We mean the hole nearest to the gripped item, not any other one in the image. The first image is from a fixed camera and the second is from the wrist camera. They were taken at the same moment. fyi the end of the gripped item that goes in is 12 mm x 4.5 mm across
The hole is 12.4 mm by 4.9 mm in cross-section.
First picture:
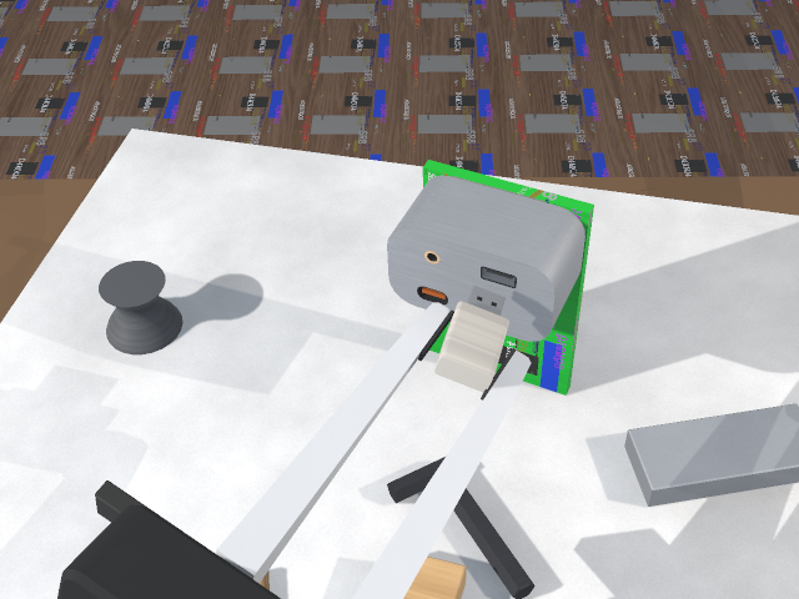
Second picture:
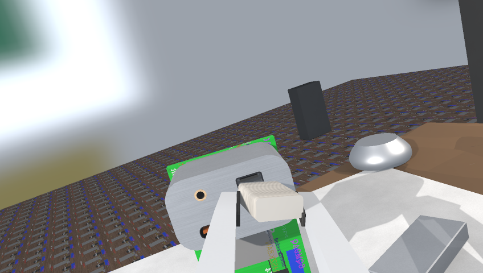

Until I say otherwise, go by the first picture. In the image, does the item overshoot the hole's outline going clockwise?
Yes.
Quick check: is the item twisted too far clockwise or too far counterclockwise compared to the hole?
clockwise
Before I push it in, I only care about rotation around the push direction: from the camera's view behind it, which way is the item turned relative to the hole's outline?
Clockwise
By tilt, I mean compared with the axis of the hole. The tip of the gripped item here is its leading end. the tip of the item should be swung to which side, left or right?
right
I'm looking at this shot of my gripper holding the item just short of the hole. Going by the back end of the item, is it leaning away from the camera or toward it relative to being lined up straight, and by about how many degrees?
Toward the camera, 7°
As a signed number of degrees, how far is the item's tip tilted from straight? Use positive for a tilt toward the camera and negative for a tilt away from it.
-7°
